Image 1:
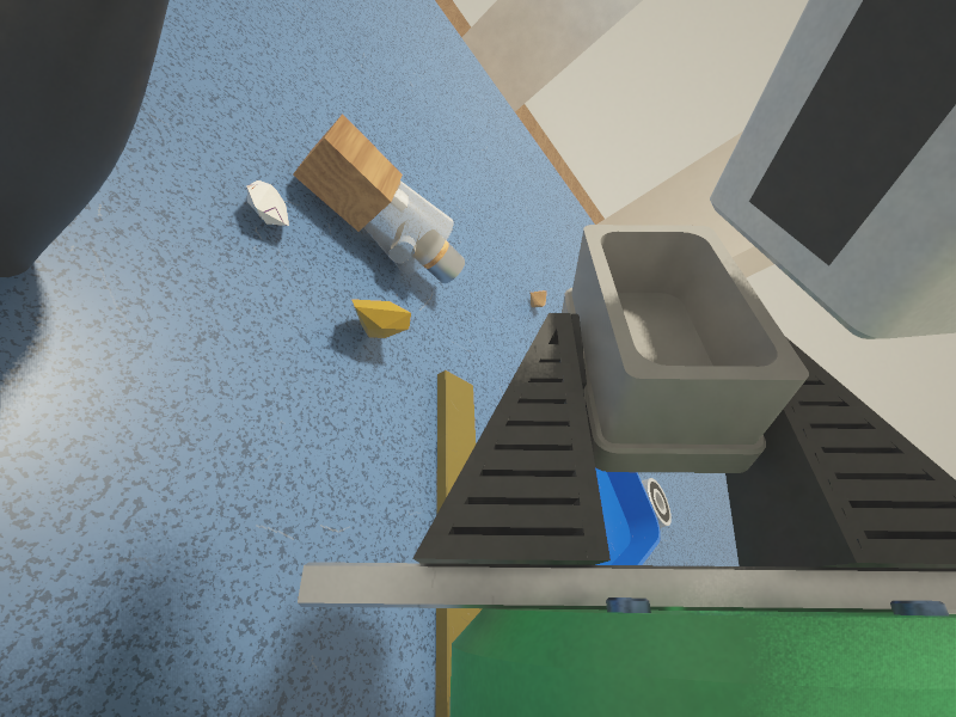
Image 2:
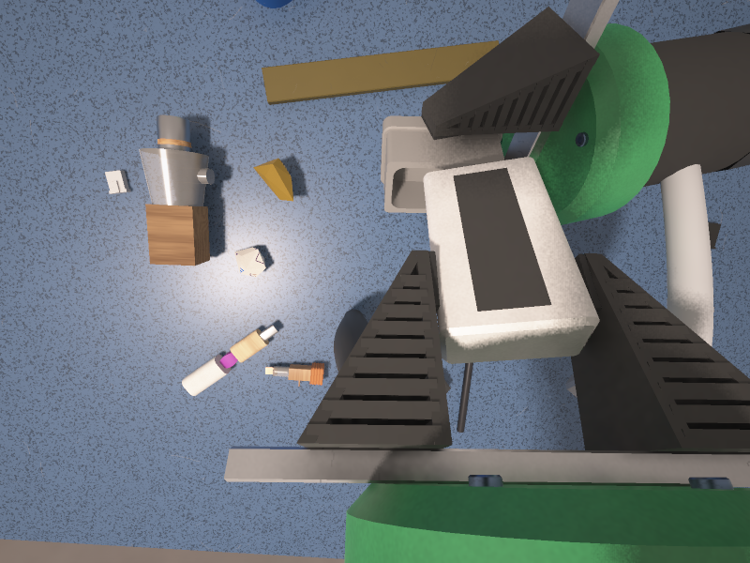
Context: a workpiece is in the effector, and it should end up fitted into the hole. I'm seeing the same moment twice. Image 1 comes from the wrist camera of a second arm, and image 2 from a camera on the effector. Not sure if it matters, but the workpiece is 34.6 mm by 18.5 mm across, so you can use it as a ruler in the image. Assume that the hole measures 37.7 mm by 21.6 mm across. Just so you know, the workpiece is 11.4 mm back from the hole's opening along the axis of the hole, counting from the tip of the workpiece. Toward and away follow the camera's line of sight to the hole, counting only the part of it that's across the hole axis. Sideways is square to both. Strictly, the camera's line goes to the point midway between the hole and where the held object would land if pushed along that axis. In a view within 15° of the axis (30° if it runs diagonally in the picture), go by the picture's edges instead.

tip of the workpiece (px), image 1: (817, 261)
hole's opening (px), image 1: (676, 288)
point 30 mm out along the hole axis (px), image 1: (750, 100)
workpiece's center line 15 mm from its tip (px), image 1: (896, 156)
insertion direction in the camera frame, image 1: [0.00, 0.70, 0.72]
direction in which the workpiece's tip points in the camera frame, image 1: [-0.11, 0.69, 0.71]
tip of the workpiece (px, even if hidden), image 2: (476, 185)
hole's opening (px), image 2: (440, 190)
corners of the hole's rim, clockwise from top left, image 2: (394, 167), (498, 169), (481, 210), (390, 208)
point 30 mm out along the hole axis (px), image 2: (448, 254)
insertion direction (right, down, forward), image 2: [0.01, -0.87, 0.50]
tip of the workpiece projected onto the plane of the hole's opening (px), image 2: (472, 161)
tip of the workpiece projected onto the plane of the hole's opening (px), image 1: (779, 320)
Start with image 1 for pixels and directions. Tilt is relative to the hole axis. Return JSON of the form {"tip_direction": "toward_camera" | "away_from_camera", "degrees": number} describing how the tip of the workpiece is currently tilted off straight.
{"tip_direction": "toward_camera", "degrees": 4}
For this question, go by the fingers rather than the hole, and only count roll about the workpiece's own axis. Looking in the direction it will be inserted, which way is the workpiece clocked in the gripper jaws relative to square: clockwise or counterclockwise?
Counterclockwise
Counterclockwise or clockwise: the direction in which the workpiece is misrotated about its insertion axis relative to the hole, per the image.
counterclockwise
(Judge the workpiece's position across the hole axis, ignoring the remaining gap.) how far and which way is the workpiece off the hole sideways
17 mm right
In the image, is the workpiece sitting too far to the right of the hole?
Yes
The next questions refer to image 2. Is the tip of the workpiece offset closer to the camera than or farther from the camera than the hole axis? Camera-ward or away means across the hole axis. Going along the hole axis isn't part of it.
closer
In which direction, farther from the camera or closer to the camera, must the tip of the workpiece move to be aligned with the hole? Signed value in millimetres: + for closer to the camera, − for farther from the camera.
-11
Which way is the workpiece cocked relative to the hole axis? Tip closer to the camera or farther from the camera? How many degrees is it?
6° farther
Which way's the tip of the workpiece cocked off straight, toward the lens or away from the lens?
Away
